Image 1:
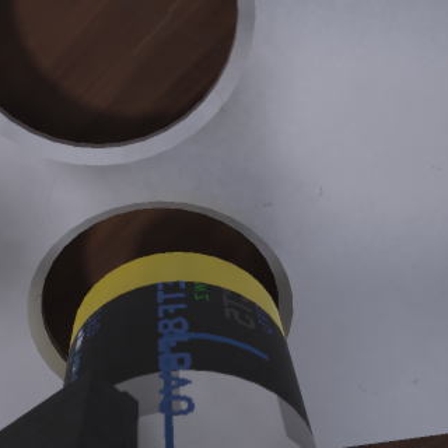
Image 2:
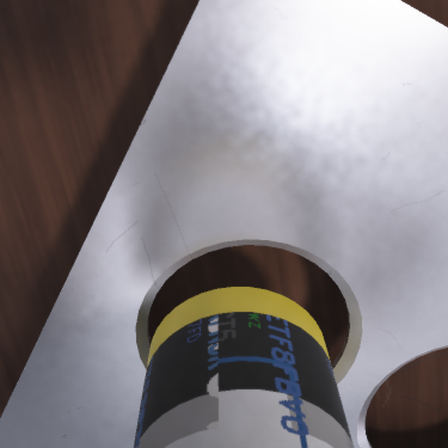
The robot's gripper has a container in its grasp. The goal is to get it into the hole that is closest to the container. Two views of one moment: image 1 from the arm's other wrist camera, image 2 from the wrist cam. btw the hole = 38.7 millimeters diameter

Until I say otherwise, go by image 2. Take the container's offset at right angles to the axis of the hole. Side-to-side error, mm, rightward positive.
-2 mm

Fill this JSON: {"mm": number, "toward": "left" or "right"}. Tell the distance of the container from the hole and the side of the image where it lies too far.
{"mm": 2, "toward": "left"}

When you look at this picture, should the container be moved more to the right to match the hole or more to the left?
right

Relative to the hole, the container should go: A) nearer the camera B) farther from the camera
A

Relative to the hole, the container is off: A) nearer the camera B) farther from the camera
B
